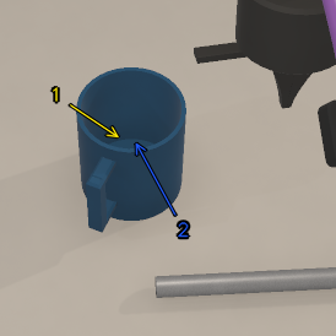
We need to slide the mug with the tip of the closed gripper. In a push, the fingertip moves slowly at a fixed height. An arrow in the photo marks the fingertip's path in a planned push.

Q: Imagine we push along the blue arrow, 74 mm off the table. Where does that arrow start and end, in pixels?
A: From (175, 215) to (136, 144)

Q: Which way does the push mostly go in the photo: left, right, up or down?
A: up

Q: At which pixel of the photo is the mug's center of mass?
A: (128, 155)

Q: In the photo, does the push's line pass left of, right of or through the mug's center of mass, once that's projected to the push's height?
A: Through it

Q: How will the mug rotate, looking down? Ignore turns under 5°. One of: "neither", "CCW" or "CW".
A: neither
